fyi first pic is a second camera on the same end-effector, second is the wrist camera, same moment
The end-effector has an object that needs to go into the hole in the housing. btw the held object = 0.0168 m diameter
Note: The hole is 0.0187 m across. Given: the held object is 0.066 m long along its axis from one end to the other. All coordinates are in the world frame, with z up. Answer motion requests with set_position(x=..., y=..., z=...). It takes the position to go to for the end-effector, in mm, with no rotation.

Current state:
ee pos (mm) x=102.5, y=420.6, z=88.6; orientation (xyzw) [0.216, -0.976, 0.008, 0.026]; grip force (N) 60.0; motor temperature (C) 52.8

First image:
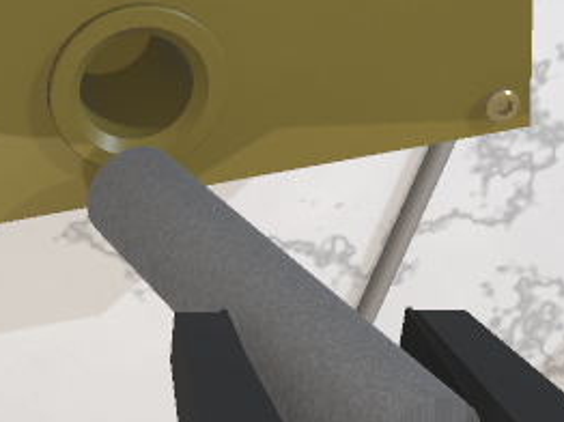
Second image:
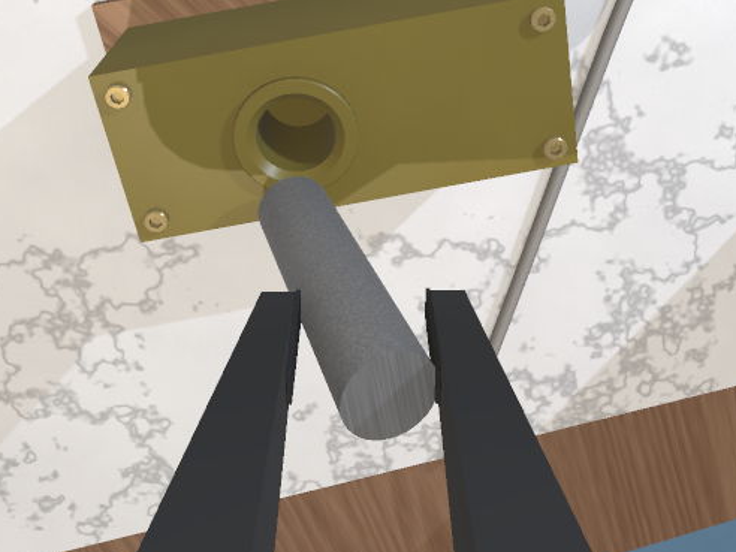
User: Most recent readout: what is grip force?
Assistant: 60.0 N
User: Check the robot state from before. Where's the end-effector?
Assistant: x=102.5, y=420.6, z=88.6
